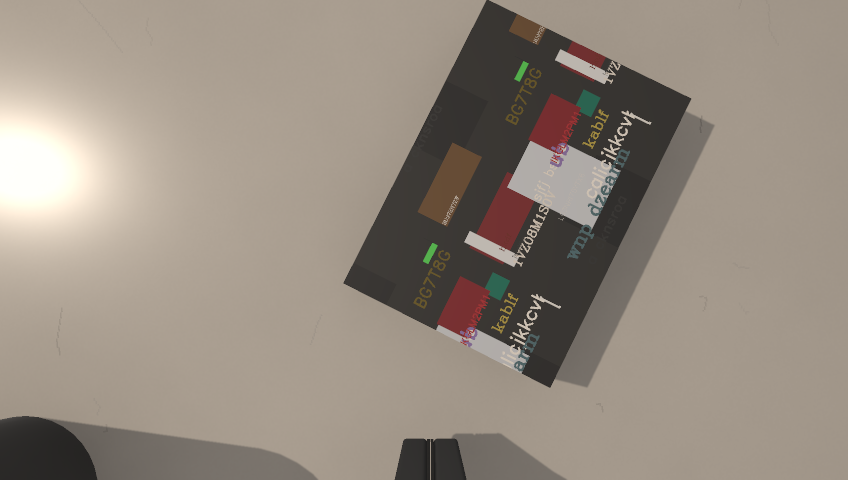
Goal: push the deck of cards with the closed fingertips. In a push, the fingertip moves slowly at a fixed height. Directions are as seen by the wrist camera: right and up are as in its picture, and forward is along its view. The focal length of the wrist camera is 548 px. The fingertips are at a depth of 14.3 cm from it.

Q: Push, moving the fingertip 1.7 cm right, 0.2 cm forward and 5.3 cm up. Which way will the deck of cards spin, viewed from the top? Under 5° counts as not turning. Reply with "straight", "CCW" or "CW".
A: straight
